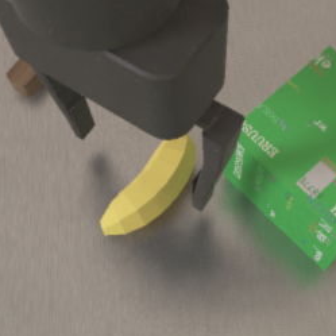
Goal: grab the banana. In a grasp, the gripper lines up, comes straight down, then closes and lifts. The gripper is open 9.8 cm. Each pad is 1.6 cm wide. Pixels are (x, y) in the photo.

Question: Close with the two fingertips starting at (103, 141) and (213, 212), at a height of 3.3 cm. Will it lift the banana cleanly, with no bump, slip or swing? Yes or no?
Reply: No
